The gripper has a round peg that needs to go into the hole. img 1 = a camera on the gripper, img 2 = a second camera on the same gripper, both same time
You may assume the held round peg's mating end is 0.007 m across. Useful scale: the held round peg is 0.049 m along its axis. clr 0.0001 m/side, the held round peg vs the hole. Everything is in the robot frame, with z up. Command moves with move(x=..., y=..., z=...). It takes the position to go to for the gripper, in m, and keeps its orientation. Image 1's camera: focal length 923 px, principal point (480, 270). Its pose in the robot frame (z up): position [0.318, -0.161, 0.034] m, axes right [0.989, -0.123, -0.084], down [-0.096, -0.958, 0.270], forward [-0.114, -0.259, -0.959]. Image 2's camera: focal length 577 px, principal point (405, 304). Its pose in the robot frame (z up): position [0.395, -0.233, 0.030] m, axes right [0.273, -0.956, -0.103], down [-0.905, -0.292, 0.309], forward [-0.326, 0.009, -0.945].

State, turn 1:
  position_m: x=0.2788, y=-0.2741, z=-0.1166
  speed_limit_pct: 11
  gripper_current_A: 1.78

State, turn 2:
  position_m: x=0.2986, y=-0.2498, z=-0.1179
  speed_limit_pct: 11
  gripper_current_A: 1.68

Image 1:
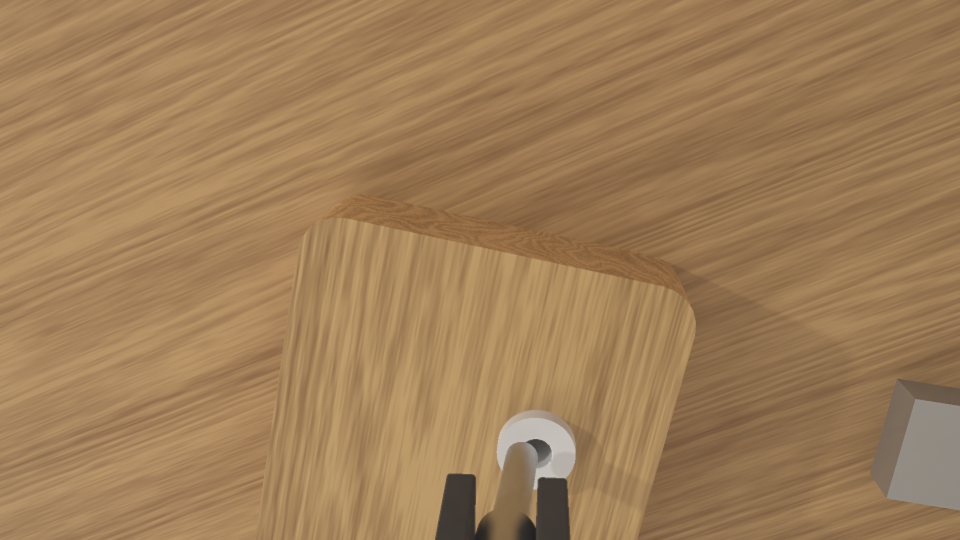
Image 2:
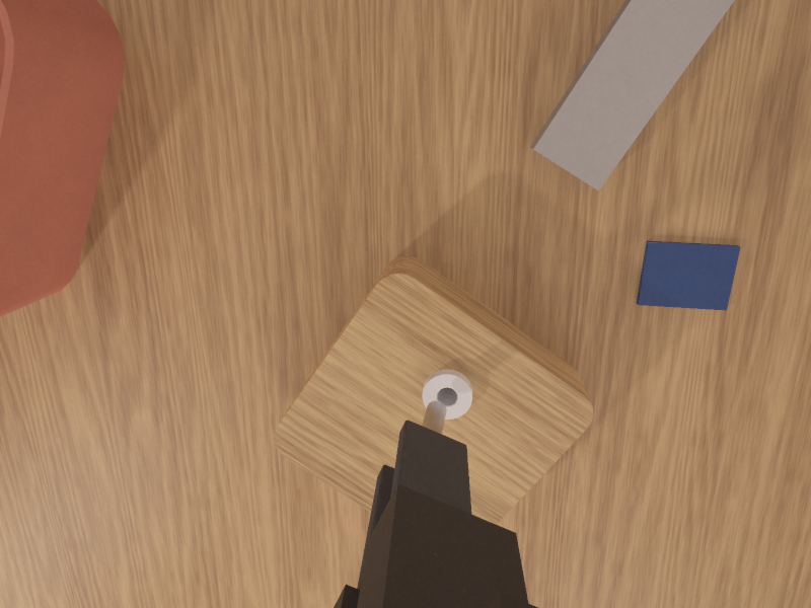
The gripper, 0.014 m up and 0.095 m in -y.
move(x=0.2986, y=-0.3448, z=-0.1039)
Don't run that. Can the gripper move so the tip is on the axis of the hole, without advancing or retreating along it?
move(x=0.3012, y=-0.2526, z=-0.1179)
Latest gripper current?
1.68 A
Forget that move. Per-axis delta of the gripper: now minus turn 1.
x=0.0198, y=0.0243, z=-0.0013
